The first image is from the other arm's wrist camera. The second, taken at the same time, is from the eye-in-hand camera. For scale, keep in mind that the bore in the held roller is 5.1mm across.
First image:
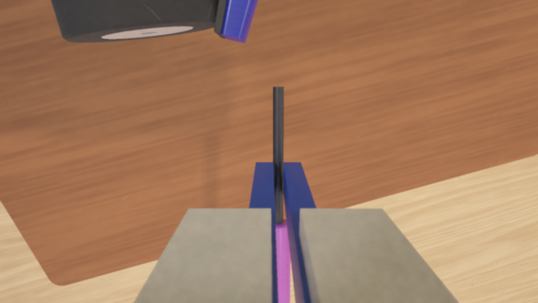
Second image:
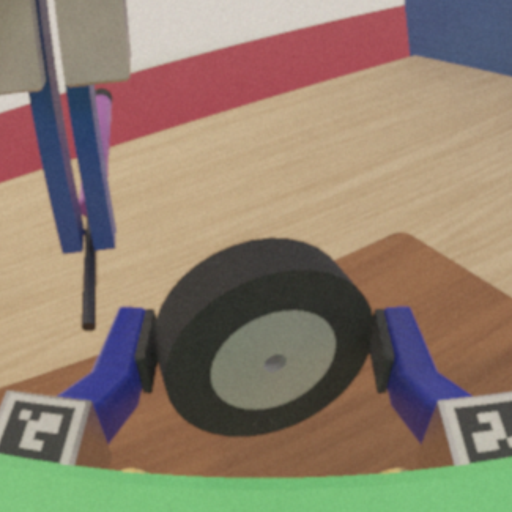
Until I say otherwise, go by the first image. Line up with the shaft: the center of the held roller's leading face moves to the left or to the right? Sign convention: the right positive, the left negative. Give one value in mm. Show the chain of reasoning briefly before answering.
Leading end at (149, 33), shaft at (278, 87)
Gap along the axis ≈ 15.7 mm
Pushed straight on, it lands at (151, 83)
Its miss has a component of 126.7 px to the left
Scale that way ≈ 2.97 px/mm
Offset = 126.7 / 2.97 = 42.7 mm
Answer: 42.7

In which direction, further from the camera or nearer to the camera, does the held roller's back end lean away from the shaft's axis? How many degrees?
Nearer, 10°

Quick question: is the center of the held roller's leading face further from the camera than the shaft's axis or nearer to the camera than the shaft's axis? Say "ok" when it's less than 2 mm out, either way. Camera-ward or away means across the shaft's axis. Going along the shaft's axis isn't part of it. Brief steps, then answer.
The first image: leading end at (149, 33), shaft at (278, 87)
The second image: leading end at (254, 324), shaft at (88, 327)
Let g be the gap along the axis, d the offset away from the first image's camera, and s the offset to the right in the first image
s ≈ -42.6 mm
In the first image it looks 16.8 mm out along the axis: 1.0 g - 0.08 d - 0.02 s = 16.8
In the second image it looks -1.1 mm out along the axis: 0.77 g + 0.59 d + 0.23 s = -1.1
Solving: g = 15.5 mm, d = -5.5 mm
Answer: Nearer

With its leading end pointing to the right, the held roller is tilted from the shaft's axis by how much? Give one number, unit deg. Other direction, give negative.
9

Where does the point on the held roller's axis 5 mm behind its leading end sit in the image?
(145, 15)

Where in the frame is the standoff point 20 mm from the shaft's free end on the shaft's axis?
(278, 29)

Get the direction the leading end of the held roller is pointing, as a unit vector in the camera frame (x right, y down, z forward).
[0.12, 0.94, 0.31]

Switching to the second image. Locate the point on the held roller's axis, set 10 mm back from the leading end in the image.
(269, 352)

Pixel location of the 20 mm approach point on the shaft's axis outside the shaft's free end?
(88, 390)

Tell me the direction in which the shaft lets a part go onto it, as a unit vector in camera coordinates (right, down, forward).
[-0.21, -0.53, 0.82]

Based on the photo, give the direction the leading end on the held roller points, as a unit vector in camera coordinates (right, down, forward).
[-0.33, -0.34, 0.88]

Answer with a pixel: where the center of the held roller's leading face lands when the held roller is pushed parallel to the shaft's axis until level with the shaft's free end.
(241, 277)

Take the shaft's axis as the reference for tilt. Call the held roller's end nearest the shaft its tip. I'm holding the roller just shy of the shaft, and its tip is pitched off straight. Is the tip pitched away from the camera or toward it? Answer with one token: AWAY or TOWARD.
AWAY

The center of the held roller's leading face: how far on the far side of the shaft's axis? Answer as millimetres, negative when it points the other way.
-14.0
